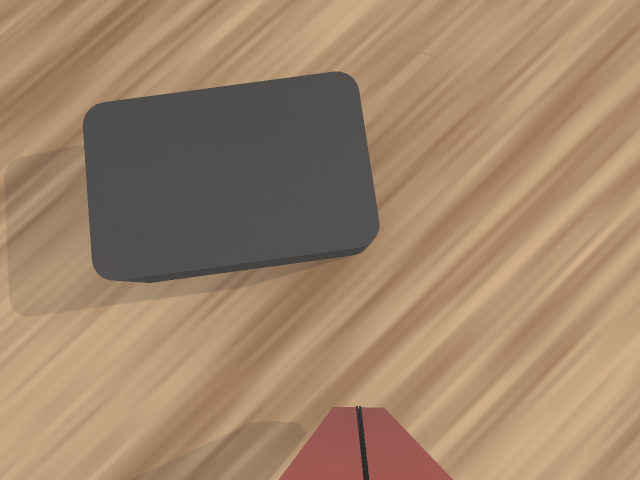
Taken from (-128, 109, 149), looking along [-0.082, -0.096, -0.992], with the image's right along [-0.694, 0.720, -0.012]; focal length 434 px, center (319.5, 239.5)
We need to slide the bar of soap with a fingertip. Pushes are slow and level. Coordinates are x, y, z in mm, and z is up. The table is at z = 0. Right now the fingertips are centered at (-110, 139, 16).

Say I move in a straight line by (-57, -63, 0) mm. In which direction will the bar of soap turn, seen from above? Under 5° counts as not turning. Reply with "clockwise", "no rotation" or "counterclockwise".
counterclockwise

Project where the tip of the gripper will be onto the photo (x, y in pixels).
(338, 135)

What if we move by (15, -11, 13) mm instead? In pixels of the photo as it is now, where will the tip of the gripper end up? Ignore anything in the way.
(291, 438)
